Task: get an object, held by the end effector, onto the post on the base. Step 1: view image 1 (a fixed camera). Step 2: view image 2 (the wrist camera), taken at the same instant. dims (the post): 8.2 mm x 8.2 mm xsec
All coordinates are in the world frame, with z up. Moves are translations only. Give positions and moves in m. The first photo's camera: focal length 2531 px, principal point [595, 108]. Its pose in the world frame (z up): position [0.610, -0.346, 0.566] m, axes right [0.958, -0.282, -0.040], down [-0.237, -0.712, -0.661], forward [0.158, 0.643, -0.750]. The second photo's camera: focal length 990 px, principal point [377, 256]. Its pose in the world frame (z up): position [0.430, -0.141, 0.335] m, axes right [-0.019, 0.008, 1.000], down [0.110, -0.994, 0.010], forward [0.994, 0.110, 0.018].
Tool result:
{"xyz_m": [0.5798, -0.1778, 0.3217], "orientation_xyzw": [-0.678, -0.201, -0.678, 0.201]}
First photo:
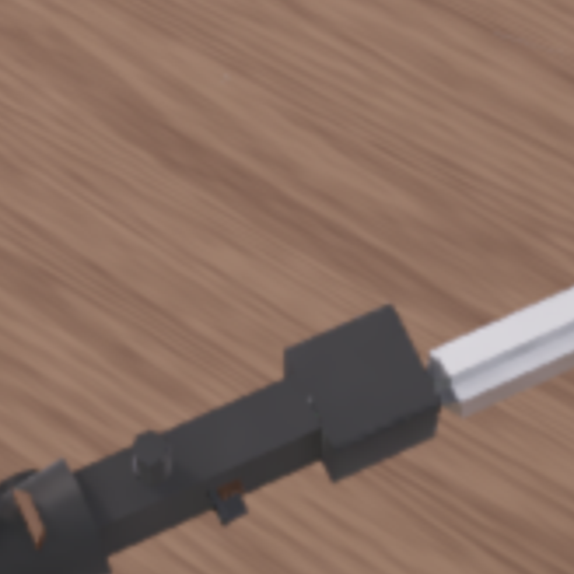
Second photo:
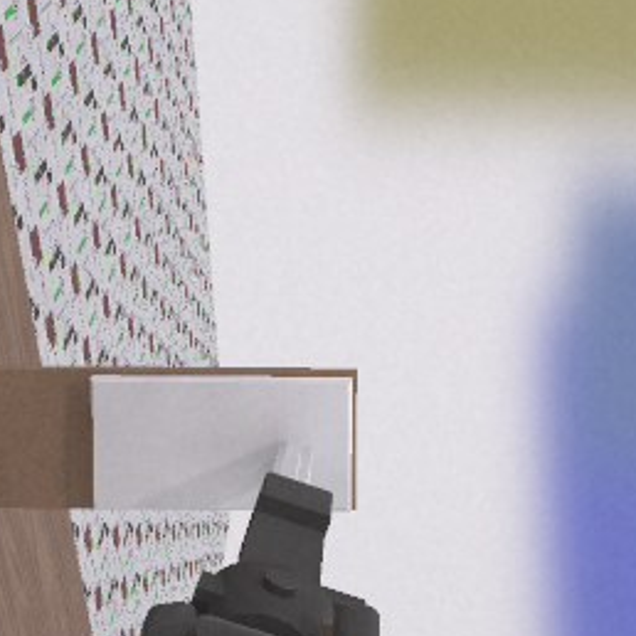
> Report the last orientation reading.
[-0.678, -0.201, -0.678, 0.201]
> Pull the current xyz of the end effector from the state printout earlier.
[0.5798, -0.1778, 0.3217]
